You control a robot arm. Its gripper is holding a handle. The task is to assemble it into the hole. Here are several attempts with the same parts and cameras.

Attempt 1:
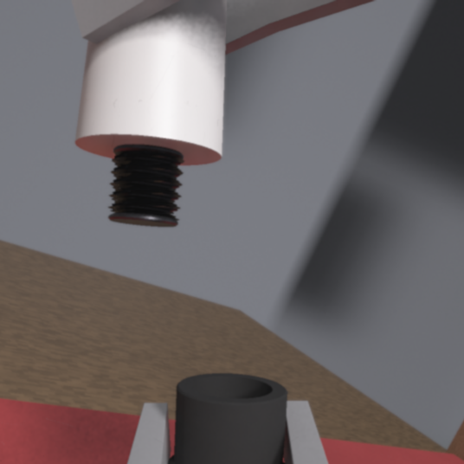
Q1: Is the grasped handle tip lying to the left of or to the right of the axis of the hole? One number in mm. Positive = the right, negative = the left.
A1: -20.6
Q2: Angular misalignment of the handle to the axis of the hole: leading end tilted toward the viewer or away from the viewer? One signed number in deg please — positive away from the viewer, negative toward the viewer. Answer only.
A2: -7
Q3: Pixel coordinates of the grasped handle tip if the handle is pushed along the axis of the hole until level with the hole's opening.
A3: [139, 372]
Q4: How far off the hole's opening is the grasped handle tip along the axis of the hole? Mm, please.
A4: 33.7 mm

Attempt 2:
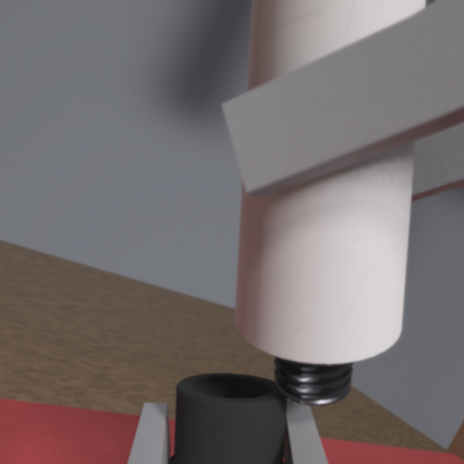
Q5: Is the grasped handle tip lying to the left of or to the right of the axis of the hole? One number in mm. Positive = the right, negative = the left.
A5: 16.7
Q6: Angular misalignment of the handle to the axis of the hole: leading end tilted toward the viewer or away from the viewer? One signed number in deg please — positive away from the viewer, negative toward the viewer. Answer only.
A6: 20
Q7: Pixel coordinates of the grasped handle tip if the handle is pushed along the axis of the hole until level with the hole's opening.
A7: [311, 396]
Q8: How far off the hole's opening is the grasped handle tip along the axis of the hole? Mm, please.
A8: 2.6 mm

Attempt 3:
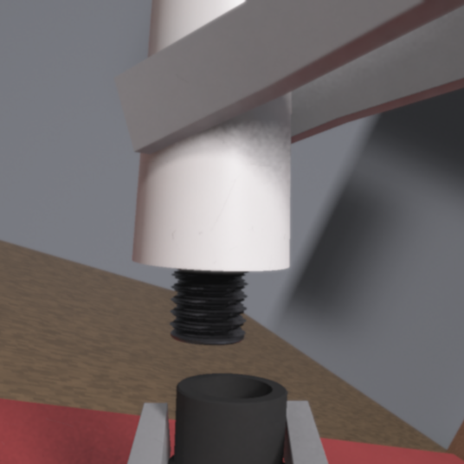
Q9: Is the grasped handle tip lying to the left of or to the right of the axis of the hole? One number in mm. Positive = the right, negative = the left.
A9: -5.7
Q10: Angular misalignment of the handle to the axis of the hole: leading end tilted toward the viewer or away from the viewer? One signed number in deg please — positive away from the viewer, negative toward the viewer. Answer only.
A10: 0
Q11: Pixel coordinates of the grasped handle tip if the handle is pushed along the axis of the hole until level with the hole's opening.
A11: [204, 389]
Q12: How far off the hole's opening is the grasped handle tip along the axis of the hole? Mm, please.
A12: 11.1 mm

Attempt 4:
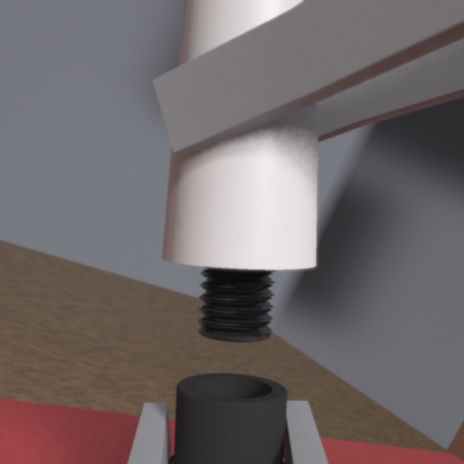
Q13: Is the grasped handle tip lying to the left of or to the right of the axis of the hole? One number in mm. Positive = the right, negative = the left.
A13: 0.0
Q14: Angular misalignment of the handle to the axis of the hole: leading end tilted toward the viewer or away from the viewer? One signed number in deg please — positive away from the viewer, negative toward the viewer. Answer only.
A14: 0
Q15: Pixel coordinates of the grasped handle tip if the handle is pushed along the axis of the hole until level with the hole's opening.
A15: [231, 386]
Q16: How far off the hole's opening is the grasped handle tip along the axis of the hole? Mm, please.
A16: 11.3 mm

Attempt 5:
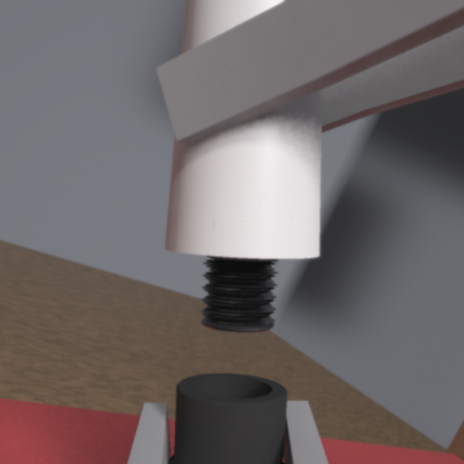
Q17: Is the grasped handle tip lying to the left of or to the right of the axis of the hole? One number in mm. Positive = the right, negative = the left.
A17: 0.5
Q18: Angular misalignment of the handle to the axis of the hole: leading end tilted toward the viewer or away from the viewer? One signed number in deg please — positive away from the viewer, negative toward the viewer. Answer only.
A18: 0
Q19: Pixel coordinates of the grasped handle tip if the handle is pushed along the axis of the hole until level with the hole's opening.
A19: [234, 387]
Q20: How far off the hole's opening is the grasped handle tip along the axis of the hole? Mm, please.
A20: 13.3 mm
